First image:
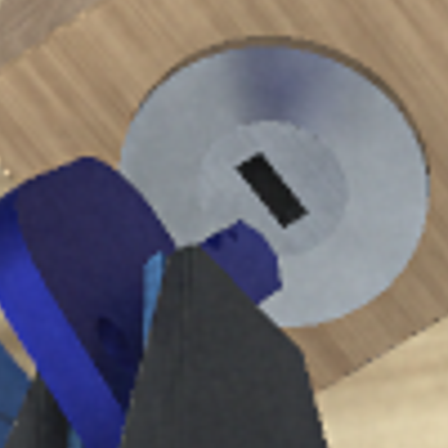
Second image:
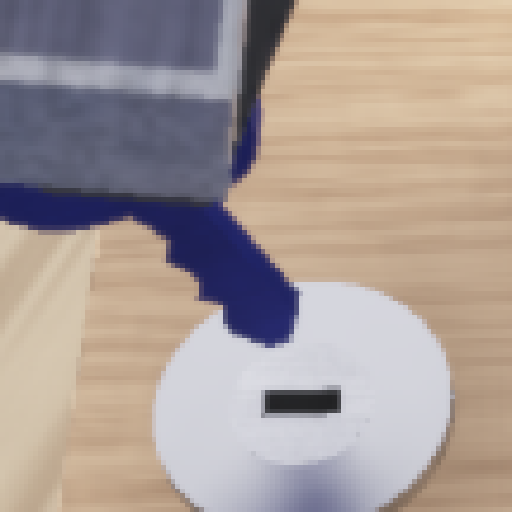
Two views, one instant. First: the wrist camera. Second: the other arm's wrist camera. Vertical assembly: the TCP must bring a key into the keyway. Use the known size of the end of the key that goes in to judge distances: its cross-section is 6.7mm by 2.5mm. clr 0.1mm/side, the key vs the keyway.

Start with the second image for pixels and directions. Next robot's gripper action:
Swing the key's rear end 17.8° right and 8.4° towards the camera, pivoting on its tip. Then guide it straight in.
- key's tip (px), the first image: x=257, y=252
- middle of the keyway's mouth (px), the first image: x=272, y=190
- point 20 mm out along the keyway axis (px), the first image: x=246, y=305
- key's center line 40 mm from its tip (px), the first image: x=92, y=358
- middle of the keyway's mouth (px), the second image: x=302, y=402
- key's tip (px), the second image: x=281, y=333
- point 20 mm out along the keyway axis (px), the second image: x=261, y=271
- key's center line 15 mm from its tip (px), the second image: x=187, y=230
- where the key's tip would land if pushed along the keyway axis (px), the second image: x=302, y=403
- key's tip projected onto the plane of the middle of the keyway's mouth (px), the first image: x=271, y=191
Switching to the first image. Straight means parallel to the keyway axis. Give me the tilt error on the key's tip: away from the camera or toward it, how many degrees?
Away from the camera, 14.9°
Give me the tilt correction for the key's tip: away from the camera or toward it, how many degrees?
Toward the camera, 14.9°
